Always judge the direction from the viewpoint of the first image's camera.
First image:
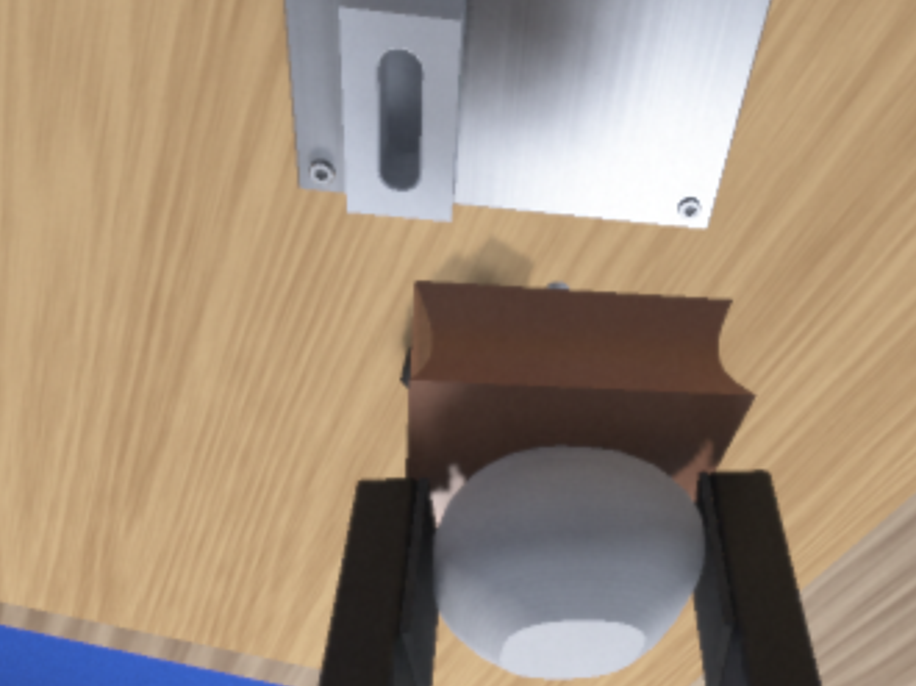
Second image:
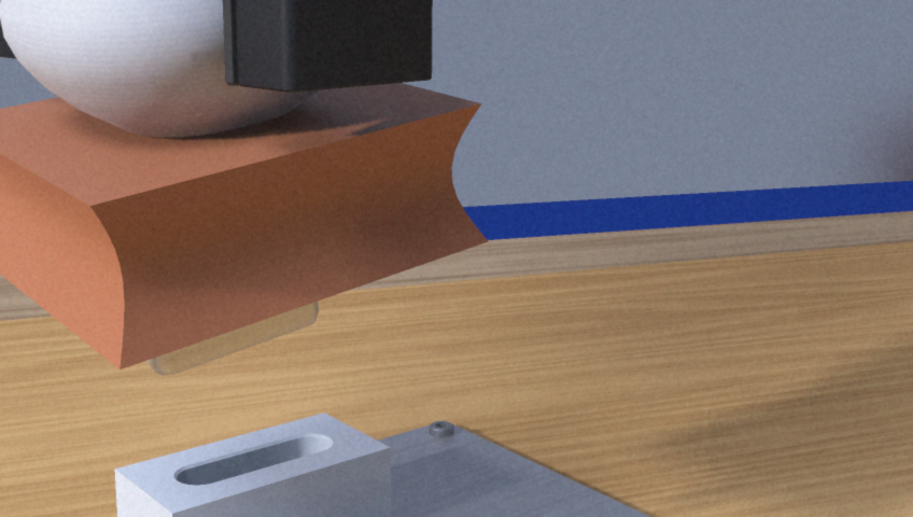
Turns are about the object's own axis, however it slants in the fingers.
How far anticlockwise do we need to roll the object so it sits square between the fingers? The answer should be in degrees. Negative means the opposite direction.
10
